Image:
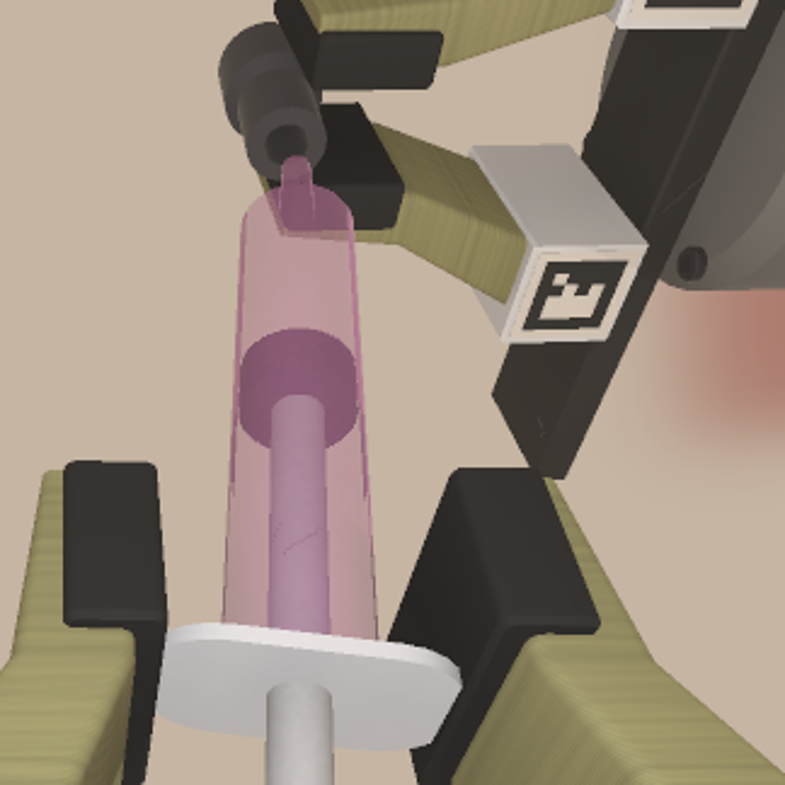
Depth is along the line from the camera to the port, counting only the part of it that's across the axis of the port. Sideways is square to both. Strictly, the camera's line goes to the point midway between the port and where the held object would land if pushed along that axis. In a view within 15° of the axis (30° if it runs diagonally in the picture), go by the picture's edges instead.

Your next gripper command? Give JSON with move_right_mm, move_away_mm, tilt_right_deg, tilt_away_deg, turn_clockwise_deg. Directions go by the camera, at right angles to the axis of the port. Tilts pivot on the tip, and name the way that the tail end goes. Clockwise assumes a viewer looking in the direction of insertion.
{"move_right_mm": -0.4, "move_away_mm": 1.2, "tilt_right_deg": 8, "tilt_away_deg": -1, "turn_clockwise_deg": 0}
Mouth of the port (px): (286, 144)
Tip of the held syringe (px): (296, 167)
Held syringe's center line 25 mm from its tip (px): (297, 299)
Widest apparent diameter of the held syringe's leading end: 29 px
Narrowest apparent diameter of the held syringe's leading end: 24 px
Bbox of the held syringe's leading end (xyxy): [282, 155, 310, 179]
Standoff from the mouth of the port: 8.2 mm
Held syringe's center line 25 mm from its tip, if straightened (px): (329, 286)
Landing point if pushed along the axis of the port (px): (287, 135)
